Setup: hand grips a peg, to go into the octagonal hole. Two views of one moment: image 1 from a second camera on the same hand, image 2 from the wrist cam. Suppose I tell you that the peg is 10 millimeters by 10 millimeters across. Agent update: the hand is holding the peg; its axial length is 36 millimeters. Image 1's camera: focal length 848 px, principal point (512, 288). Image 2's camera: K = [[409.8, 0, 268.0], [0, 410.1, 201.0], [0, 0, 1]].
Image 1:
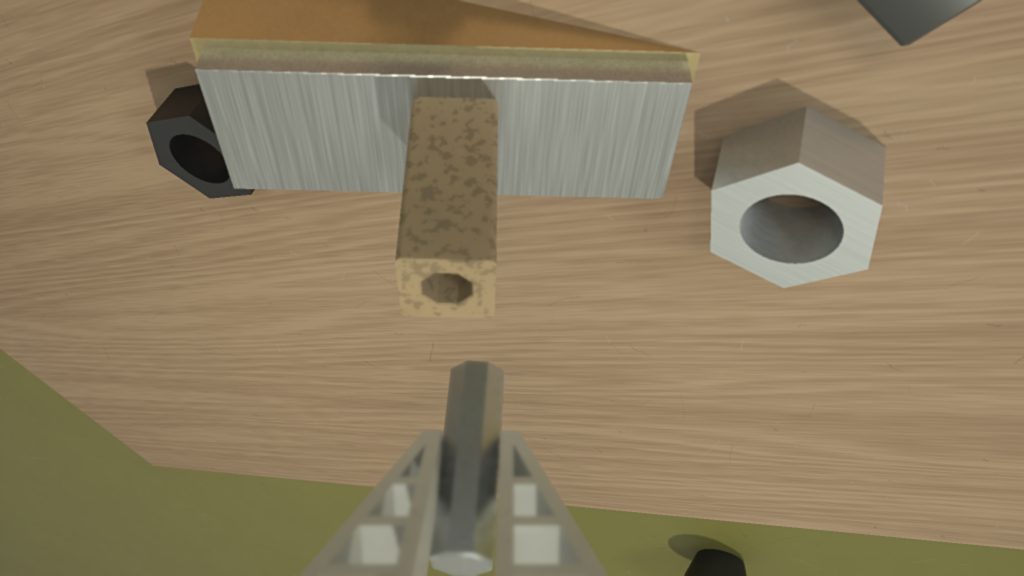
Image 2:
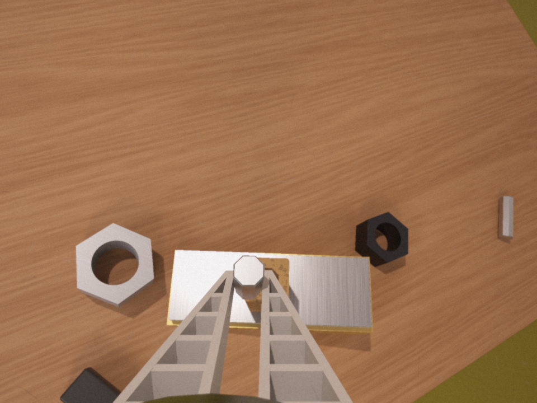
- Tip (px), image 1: (478, 373)
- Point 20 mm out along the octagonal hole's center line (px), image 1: (442, 370)
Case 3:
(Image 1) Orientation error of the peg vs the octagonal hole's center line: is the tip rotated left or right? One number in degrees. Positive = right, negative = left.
3
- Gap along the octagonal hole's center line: 25 mm
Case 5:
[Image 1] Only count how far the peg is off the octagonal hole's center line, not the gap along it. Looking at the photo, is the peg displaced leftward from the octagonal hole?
No
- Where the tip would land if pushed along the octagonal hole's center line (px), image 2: (250, 295)
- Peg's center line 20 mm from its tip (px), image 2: (248, 278)
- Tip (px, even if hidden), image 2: (248, 287)
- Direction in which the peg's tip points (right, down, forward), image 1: [0.05, -0.80, 0.60]
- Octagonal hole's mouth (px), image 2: (267, 279)
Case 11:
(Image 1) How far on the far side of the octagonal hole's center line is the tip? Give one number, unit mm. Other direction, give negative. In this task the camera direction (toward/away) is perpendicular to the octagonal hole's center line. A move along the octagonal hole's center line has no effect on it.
-8
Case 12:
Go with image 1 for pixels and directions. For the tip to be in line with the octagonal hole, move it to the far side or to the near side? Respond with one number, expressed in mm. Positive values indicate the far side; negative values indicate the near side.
8
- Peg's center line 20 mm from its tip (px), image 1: (469, 472)
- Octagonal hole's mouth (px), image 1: (446, 289)
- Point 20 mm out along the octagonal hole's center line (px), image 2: (266, 271)
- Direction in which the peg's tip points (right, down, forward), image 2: [-0.05, 0.34, 0.94]
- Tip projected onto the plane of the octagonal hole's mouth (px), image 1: (481, 268)
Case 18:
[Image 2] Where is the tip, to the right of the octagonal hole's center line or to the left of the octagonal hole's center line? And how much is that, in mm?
7 mm left
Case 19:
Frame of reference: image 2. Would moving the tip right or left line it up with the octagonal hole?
Right
